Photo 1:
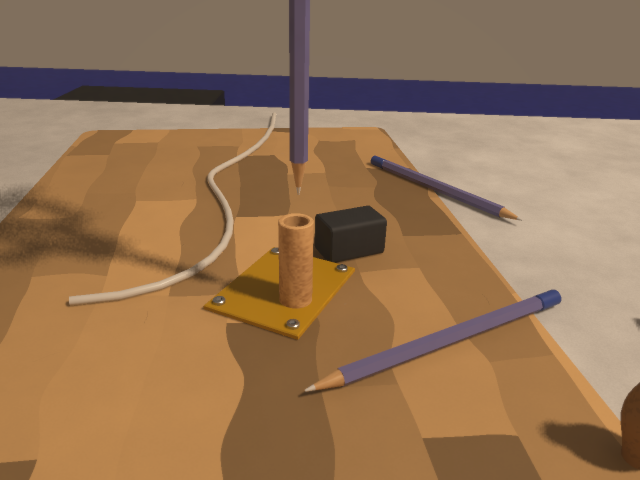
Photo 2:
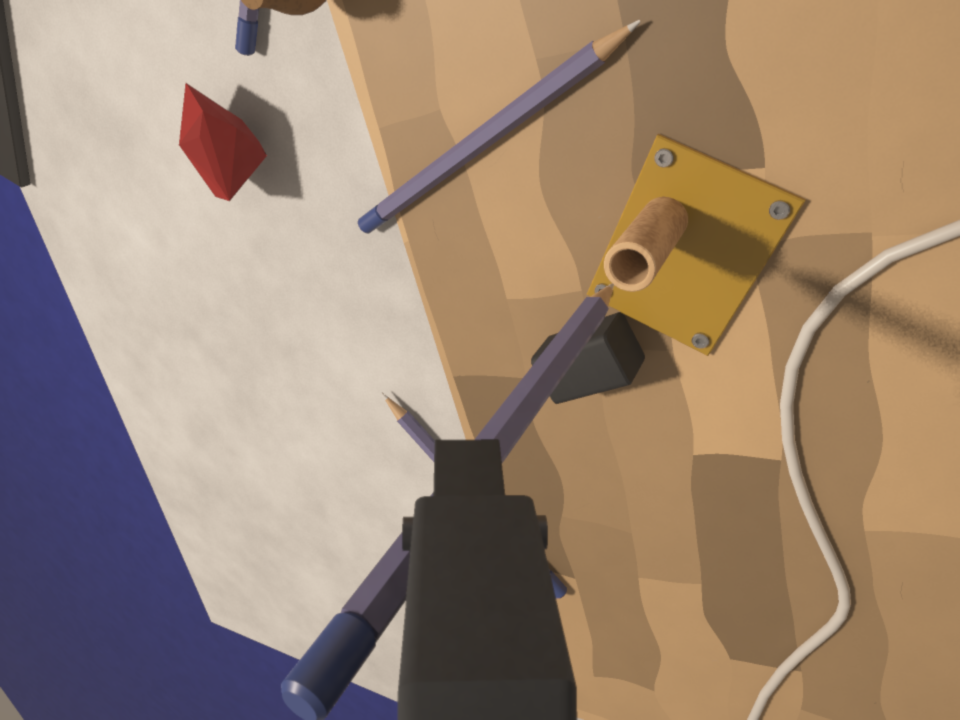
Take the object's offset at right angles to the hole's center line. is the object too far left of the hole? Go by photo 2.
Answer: yes
